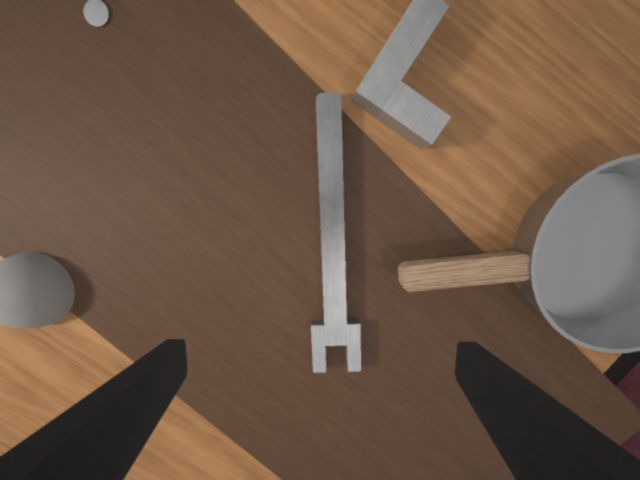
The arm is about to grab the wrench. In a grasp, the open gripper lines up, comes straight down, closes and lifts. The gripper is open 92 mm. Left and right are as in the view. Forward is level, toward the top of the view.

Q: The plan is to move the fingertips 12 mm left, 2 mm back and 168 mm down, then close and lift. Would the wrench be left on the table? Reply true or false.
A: false
